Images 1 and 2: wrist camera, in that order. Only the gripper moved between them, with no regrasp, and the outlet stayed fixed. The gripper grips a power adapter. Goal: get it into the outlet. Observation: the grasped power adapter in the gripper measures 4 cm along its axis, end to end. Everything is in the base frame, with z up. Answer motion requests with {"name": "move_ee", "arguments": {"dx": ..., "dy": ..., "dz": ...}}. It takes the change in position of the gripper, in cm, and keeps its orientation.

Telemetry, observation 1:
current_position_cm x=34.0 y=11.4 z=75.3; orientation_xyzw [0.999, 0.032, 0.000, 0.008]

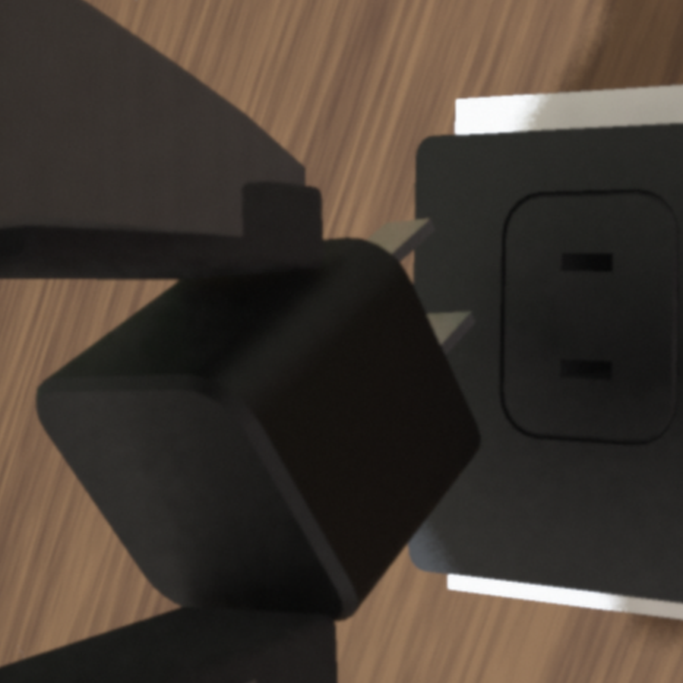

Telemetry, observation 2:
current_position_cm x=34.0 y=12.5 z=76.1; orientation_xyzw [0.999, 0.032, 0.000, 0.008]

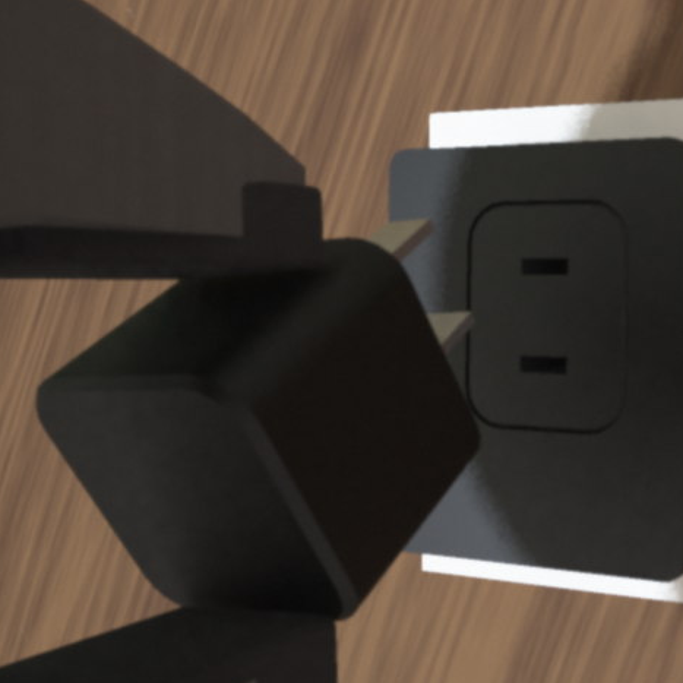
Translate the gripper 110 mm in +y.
{"name": "move_ee", "arguments": {"dx": 0.0, "dy": 11.0, "dz": 0.0}}
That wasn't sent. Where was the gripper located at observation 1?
x=34.0 y=11.4 z=75.3
